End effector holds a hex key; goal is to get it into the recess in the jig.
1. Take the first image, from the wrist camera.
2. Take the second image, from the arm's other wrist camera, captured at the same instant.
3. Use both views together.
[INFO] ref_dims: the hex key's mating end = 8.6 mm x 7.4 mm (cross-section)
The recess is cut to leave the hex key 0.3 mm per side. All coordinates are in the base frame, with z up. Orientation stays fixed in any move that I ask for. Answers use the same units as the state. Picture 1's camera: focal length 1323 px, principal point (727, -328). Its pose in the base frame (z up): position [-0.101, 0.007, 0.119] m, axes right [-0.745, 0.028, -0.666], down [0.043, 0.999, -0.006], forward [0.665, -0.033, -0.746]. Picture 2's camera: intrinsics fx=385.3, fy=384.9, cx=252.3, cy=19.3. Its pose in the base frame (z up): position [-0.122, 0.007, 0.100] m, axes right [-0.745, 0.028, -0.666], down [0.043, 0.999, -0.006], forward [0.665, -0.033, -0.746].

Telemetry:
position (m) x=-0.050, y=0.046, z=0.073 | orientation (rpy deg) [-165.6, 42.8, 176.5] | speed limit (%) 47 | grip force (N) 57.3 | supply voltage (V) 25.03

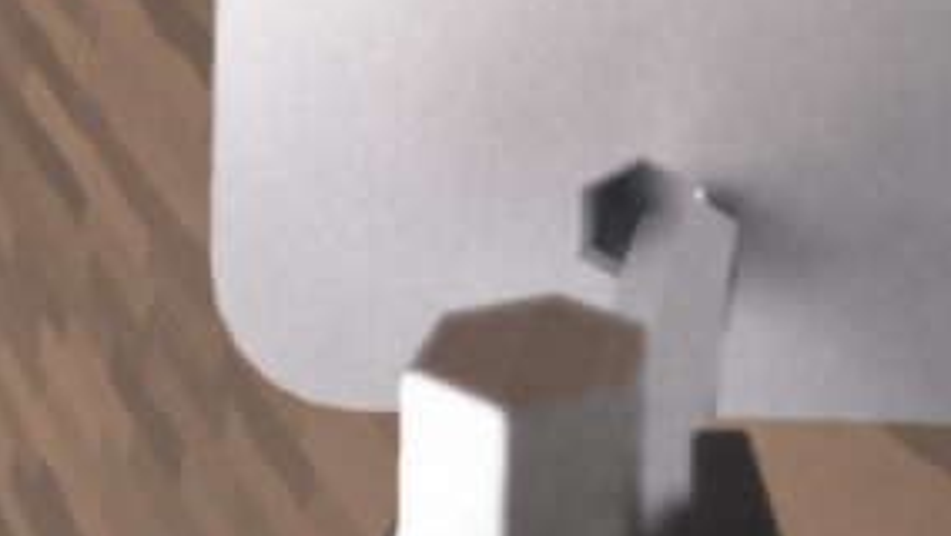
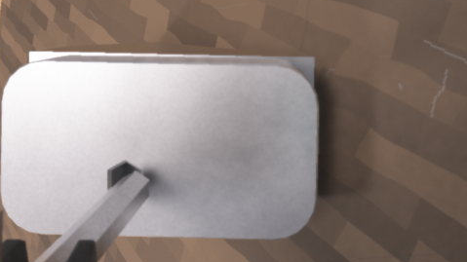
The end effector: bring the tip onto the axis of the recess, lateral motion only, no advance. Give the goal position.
x=-0.047, y=0.045, z=0.076
